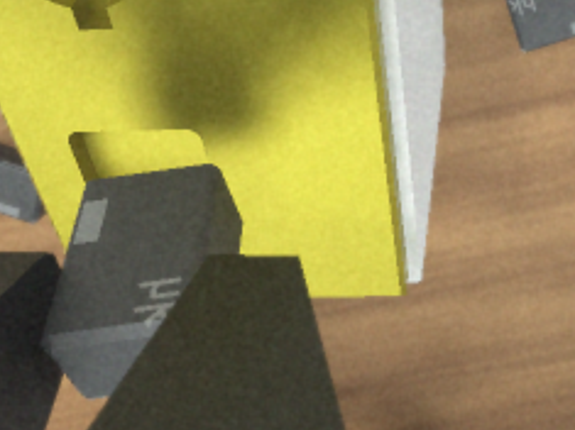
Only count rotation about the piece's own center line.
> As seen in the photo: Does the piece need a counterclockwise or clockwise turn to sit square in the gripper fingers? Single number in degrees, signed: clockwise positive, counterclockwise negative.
5
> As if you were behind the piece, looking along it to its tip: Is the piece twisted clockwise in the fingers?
No
